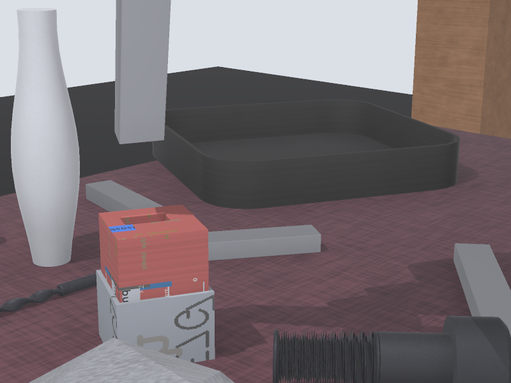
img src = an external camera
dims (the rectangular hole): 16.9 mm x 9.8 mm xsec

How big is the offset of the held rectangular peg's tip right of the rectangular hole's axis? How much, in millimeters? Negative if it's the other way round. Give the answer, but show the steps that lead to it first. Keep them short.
Tip at (139, 135), rectangular hole at (145, 218)
Gap along the axis ≈ 30.5 mm
Pushed straight in, it lands at (141, 214)
Its miss has a component of 3.8 px left
Scale that way ≈ 2.7 px/mm
Offset = 3.8 / 2.7 = 1.4 mm
Answer: -1.4
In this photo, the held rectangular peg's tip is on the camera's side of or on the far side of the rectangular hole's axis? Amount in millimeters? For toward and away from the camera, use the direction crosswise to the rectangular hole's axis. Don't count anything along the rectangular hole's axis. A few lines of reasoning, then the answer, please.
Tip at (139, 135), rectangular hole at (145, 218)
Gap along the axis ≈ 30.5 mm
Pushed straight in, it lands at (141, 214)
Its miss has a component of 3.8 px away from the camera
Scale that way ≈ 0.81 px/mm
Offset = 3.8 / 0.81 = 4.7 mm
Answer: Far side, 4.7 mm
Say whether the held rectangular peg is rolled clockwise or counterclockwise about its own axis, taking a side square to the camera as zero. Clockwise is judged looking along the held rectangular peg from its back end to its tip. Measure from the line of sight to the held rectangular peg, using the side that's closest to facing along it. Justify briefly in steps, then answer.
Across its tip, its midline runs from (116, 137) to (161, 133)
Square to the camera, that would run from (116, 134) to (162, 136)
So it's rolled about 14° counterclockwise
Answer: Counterclockwise
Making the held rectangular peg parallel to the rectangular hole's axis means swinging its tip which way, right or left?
Right
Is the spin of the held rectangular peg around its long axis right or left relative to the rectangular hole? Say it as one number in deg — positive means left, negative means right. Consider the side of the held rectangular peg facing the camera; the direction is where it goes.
1
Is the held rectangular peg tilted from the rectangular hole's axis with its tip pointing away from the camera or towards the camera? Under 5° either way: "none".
Away
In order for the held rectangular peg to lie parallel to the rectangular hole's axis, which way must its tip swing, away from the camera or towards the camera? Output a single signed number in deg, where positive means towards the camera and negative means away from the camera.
20
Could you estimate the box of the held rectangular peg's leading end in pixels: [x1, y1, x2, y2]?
[114, 126, 164, 144]
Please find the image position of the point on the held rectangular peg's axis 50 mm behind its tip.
(143, 8)
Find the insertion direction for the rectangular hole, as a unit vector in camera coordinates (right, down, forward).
[-0.01, 0.96, 0.28]
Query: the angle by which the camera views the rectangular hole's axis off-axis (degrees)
72°
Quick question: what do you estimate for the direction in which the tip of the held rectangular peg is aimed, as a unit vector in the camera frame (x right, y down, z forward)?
[-0.10, 0.81, 0.58]
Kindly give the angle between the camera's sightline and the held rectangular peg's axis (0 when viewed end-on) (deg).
58°
